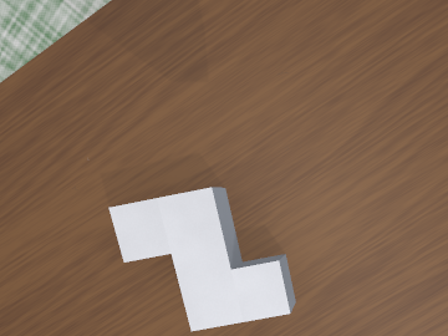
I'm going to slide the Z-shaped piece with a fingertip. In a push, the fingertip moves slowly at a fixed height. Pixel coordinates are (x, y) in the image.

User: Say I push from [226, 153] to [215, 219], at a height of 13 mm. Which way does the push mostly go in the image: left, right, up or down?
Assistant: down

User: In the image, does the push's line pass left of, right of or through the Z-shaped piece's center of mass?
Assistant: Through it

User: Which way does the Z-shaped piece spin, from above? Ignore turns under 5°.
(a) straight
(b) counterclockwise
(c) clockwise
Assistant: a
